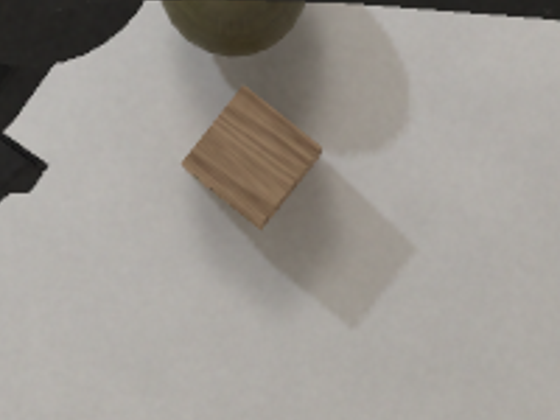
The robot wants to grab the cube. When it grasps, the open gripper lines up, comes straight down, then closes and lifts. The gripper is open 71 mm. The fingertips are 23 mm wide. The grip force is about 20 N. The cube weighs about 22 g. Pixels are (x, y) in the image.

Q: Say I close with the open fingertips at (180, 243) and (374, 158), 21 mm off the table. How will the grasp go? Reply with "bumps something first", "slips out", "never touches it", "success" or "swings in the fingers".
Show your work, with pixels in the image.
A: Way in: clear.
The fingers overlap it by 12 mm from their tips.
Width at the pads: 37 mm
Once gripped, the pads press on it about 15° from head-on.
Weight: about 22 g
Center of mass: (252, 159), 13 mm horizontally from the middle of where it's gripped
The pads can hold that.
Answer: success
